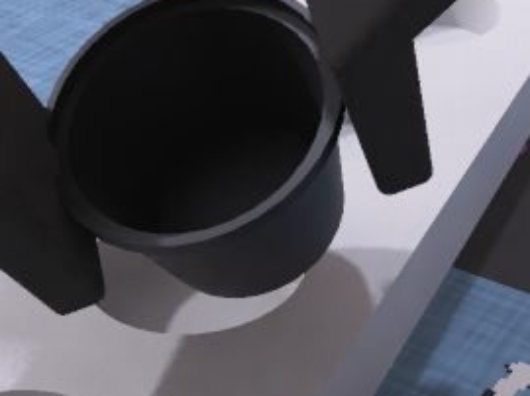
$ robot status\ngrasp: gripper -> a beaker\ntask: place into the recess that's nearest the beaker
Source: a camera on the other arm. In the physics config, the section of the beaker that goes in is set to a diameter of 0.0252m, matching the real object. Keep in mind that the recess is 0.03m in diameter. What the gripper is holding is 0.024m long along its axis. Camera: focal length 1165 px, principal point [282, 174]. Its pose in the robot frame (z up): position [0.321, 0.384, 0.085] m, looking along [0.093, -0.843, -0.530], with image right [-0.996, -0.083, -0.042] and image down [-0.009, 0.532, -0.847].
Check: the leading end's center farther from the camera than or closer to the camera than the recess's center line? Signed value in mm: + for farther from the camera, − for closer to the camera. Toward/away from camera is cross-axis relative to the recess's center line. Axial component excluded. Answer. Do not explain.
-3.1
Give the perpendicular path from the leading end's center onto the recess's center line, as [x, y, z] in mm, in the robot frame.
[7.9, -1.8, 0.0]
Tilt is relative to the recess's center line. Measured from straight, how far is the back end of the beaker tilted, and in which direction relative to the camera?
25°, toward the camera
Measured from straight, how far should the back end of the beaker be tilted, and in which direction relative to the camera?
25°, away from the camera
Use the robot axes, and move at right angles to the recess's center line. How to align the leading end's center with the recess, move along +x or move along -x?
+x
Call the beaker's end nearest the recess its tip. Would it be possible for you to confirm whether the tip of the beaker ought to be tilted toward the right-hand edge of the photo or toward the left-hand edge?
It ought to be tilted toward the left-hand edge.
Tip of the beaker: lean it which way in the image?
Left
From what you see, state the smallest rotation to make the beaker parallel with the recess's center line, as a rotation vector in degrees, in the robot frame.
[26, -11, 0]
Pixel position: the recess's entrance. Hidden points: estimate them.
[195, 262]
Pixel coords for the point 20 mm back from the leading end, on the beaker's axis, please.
[197, 123]
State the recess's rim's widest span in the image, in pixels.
224 px
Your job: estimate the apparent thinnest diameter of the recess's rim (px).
131 px
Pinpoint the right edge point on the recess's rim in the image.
[306, 252]
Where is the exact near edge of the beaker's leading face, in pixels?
[269, 292]
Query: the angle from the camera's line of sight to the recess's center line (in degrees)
54°
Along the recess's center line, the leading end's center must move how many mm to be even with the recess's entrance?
9.9 mm
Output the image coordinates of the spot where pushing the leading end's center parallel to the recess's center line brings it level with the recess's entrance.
[252, 271]
